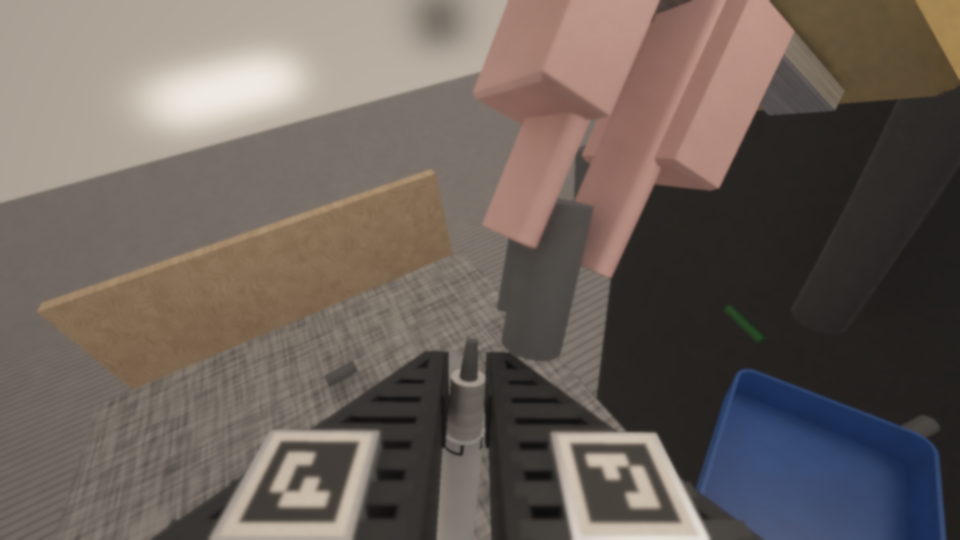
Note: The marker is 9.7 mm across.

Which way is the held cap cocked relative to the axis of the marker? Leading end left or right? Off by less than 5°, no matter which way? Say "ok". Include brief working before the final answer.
Leading end at [530, 346]
30 mm back along its center line: [555, 224]
If it were straight, that would be at [547, 223]
The difference has a component of 7.9 px right
At about 4.55 px/mm, that's 7.9 / 4.55 = 1.7 mm
Its back end leans asin(1.7 / 30) = 3° that way, so its leading end points left
=> ok
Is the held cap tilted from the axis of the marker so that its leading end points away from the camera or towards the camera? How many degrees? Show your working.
If it were straight, the held cap would be seen about 65° from end-on
It's seen about 64° from end-on
Its back end leans 65 - 64 = 1° towards the camera, so its leading end points away from the camera
=> 1° away
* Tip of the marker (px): [471, 340]
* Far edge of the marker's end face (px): [472, 337]
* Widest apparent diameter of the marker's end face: 12 px
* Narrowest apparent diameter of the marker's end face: 5 px
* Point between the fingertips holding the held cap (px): [544, 251]
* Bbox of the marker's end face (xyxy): [466, 337, 477, 343]
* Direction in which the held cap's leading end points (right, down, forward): [-0.15, 0.95, 0.28]
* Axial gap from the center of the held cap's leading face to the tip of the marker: 0.6 mm
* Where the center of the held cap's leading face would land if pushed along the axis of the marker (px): [530, 348]
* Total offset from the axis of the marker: 14.4 mm
